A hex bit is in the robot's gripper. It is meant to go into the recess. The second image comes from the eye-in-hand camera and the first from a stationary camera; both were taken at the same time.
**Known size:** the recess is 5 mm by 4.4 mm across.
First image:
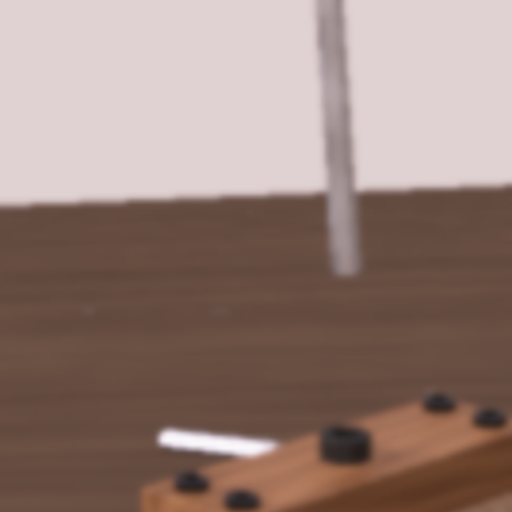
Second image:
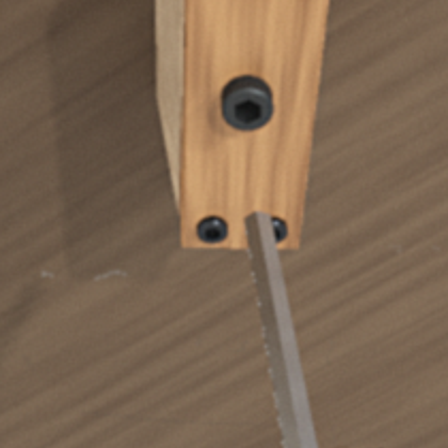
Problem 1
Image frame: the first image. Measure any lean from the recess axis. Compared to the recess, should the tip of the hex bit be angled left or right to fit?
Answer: Left.
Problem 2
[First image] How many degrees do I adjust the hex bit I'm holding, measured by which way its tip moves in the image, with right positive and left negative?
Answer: -4°
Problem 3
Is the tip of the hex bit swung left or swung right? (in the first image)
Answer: It's swung right.
